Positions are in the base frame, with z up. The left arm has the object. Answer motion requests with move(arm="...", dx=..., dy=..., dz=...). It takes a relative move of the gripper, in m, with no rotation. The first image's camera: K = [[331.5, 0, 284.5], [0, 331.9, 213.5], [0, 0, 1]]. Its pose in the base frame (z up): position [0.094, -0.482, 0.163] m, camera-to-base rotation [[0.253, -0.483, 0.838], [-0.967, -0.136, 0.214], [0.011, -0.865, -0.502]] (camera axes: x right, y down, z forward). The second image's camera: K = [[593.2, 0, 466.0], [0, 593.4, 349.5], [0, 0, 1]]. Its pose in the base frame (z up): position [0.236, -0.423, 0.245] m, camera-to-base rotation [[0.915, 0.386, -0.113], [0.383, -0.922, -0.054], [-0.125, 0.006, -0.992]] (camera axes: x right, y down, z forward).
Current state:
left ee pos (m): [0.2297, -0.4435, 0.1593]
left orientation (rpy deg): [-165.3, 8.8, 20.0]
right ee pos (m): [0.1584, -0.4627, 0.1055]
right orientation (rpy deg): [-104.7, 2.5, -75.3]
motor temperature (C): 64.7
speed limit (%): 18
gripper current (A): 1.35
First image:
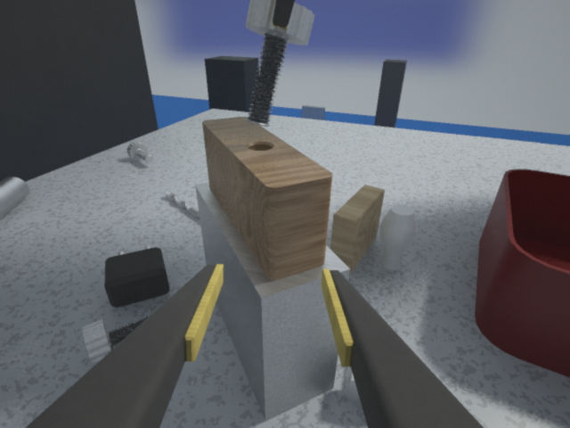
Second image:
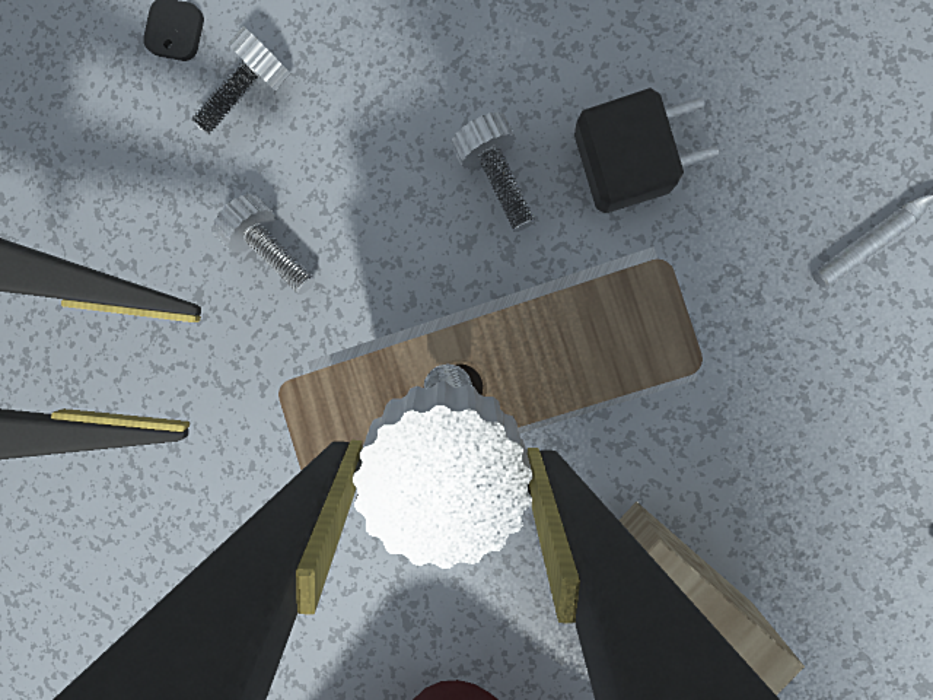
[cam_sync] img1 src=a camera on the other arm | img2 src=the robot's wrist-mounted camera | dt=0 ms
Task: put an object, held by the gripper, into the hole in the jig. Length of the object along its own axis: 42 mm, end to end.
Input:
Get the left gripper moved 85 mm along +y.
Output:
move(arm="left", dx=0.0000, dy=0.0850, dz=0.0000)
